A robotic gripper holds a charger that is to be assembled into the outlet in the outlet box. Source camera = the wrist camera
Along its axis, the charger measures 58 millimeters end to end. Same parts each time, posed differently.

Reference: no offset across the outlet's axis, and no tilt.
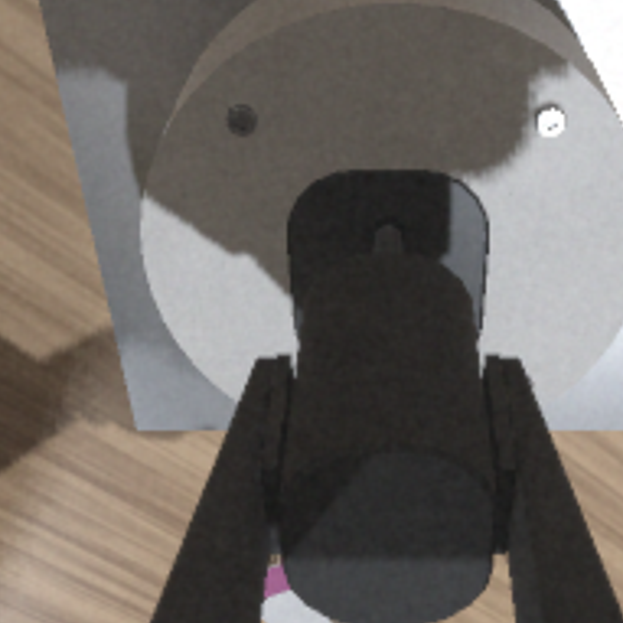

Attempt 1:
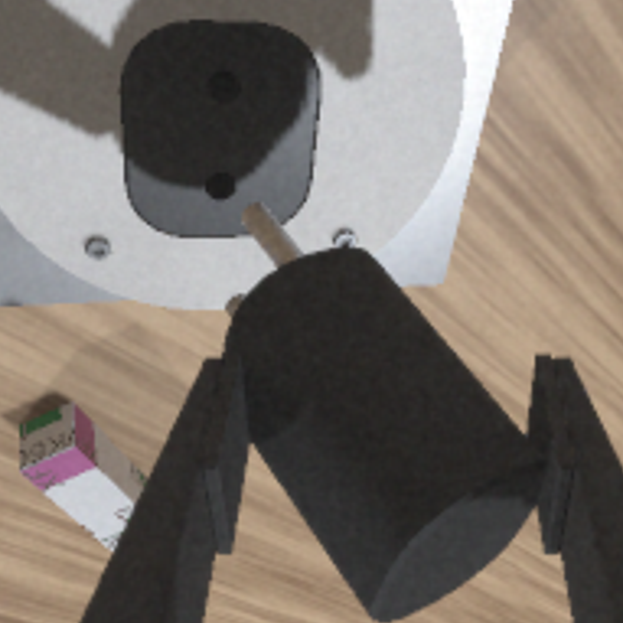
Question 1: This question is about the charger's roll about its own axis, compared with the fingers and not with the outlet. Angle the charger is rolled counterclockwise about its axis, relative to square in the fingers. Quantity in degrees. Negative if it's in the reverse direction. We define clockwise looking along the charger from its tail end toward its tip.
-18
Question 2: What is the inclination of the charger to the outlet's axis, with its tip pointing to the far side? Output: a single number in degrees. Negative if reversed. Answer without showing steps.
-13
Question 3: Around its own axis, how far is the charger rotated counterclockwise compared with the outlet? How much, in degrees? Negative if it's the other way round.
-3
